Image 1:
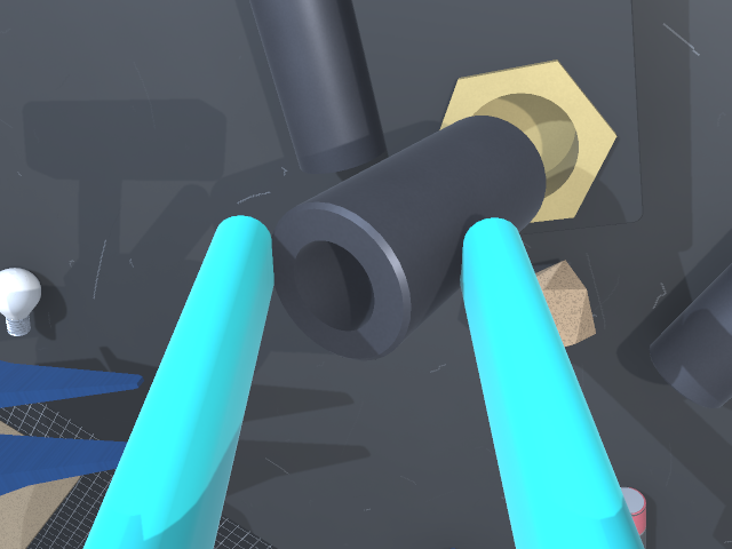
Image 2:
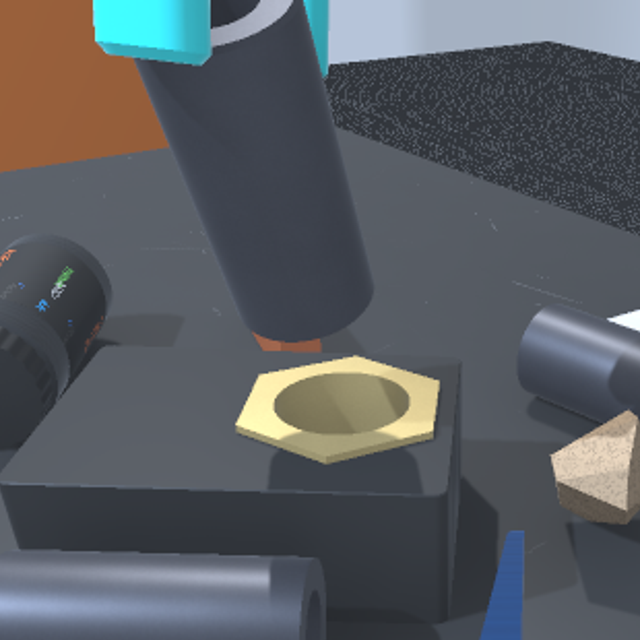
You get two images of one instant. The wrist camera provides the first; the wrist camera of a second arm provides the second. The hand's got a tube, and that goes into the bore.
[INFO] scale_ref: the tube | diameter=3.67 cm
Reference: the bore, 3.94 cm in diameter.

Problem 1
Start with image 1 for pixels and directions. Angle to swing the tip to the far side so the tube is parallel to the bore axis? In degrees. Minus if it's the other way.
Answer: -1.2
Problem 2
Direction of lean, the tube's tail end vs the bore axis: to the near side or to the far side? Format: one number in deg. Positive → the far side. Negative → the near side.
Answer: -1.2
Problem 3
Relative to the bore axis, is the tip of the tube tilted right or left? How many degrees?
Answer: 20.9° right
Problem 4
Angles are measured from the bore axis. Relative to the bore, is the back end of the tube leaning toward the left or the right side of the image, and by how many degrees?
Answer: Toward the left side, 20.9 degrees
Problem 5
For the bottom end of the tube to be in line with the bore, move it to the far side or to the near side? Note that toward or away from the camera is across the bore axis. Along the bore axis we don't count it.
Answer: far side
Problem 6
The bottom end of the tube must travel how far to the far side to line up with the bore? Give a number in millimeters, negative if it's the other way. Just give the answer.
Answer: 4
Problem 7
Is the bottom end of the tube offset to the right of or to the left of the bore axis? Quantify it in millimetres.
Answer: 9 mm left
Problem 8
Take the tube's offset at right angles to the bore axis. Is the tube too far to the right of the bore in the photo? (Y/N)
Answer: N
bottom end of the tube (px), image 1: [485, 177]
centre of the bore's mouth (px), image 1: [517, 150]
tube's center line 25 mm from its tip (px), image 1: [445, 206]
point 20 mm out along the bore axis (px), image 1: [516, 173]
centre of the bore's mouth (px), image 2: [342, 401]
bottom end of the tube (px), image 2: [305, 293]
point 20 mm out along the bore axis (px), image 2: [337, 337]
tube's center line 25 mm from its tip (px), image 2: [279, 213]
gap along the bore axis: 36 mm
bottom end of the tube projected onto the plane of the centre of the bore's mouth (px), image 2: [317, 413]
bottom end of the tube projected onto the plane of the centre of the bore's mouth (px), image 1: [492, 137]
